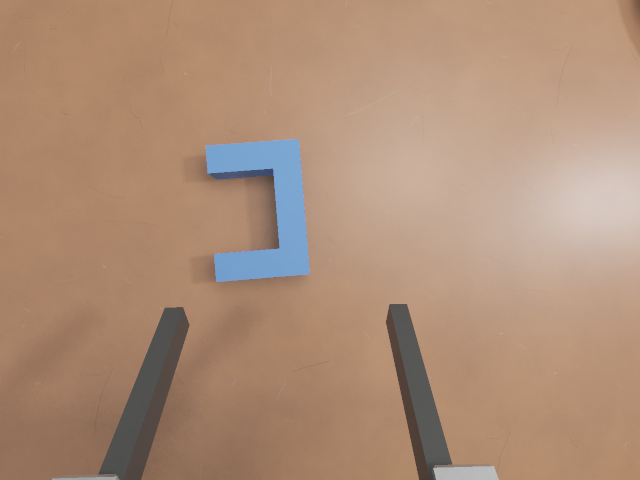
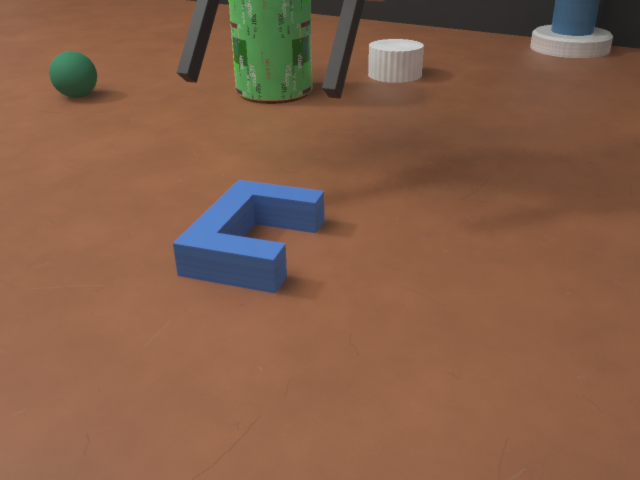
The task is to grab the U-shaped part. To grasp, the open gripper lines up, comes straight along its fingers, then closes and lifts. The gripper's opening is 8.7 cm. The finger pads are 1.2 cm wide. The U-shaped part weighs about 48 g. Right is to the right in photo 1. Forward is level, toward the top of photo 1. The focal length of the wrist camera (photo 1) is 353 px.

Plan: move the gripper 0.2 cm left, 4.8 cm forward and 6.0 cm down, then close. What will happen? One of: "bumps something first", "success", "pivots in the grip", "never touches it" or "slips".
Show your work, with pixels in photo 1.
Open fingertips: (218, 216) and (361, 214)
Their height above the table: 1.6 cm
Way in: clear.
The fingers overlap it by 1.0 cm from their tips.
Width at the pads: 1.7 cm
Once gripped, the pads press on it head-on.
Weight: about 48 g
Center of mass: (269, 210)
The pads can hold that.
Answer: success

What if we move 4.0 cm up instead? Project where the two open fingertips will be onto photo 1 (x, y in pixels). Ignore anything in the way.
(143, 340) and (414, 335)

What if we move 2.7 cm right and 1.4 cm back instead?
(248, 347) and (447, 343)
